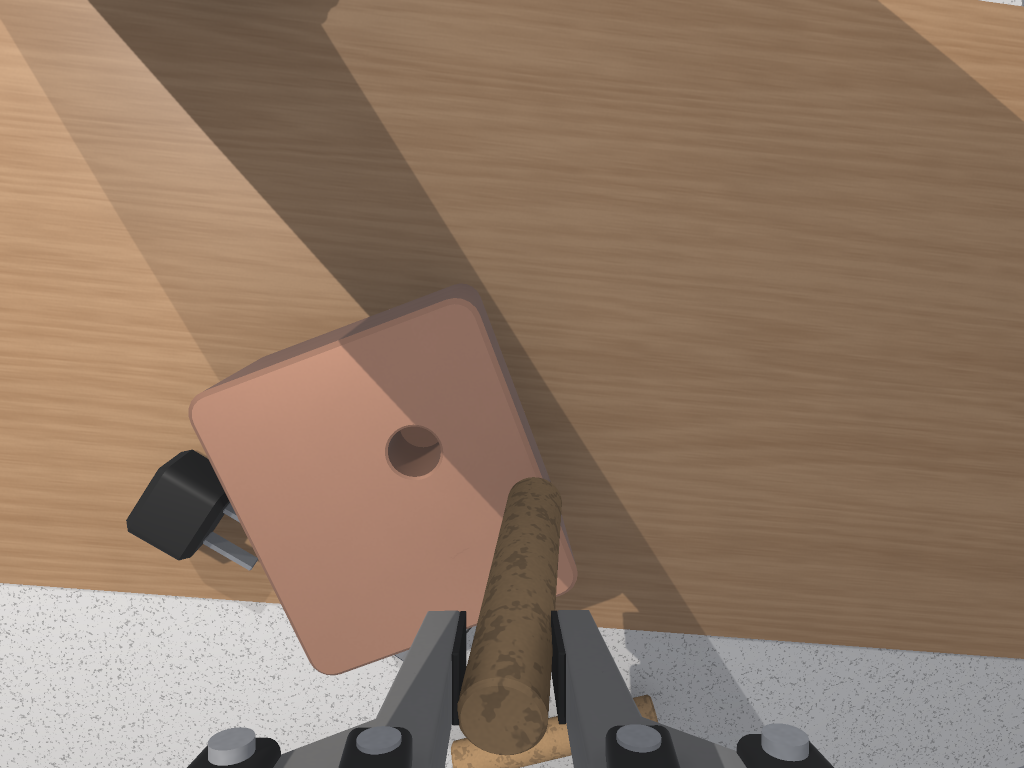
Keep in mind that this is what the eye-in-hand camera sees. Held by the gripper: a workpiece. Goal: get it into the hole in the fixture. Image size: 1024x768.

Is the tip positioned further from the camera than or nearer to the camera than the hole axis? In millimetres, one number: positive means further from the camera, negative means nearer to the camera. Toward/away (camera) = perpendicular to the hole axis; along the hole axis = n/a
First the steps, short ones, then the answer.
Tip at (534, 501), hole at (414, 452)
Gap along the axis ≈ 12.2 mm
Pushed straight in, it lands at (531, 483)
Its miss has a component of 27.0 px further from the camera
Scale that way ≈ 3.63 px/mm
Offset = 27.0 / 3.63 = 7.4 mm
=> 7.4
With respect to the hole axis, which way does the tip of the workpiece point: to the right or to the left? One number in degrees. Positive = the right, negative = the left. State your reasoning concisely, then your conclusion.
Tip at (534, 501)
50 mm back along its center line: (516, 621)
If it were straight, that would be at (555, 609)
The difference has a component of 38.1 px to the left
At about 5.64 px/mm, that's 38.1 / 5.64 = 6.8 mm
Its rear end leans asin(6.8 / 50) = 8° that way, so its tip points to the right
=> 8
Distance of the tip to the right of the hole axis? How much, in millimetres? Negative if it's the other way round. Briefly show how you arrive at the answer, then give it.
Tip at (534, 501), hole at (414, 452)
Gap along the axis ≈ 12.2 mm
Pushed straight in, it lands at (531, 483)
Its miss has a component of 118.4 px to the right
Scale that way ≈ 3.83 px/mm
Offset = 118.4 / 3.83 = 30.9 mm
=> 30.9
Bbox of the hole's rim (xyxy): [387, 427, 440, 477]
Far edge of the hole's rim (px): (413, 477)
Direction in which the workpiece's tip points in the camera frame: [0.10, -0.26, 0.96]
